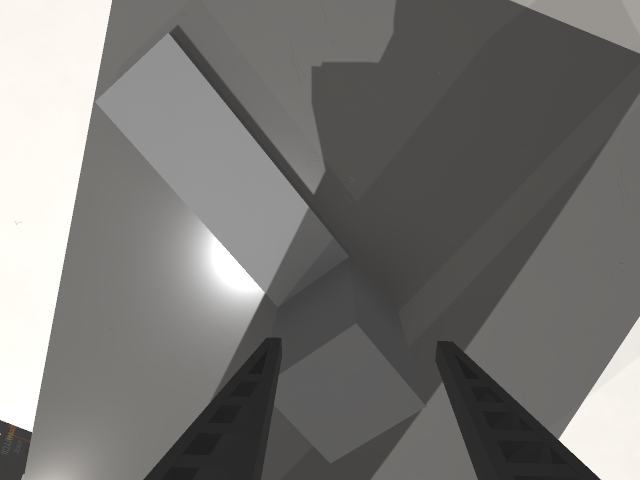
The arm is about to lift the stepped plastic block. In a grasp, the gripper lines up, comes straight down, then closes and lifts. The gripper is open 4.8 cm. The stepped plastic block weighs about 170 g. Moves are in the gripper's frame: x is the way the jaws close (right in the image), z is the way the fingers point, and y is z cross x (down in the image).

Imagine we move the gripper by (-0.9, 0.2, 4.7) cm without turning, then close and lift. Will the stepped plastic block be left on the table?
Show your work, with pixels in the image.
Open fingertips: (271, 289) and (388, 291)
Their height above the table: 4.1 cm
Way in: clear.
The fingers overlap it by 3.2 cm from their tips.
They meet a corner or a slope.
That's too steep for friction to hold.
Answer: Yes
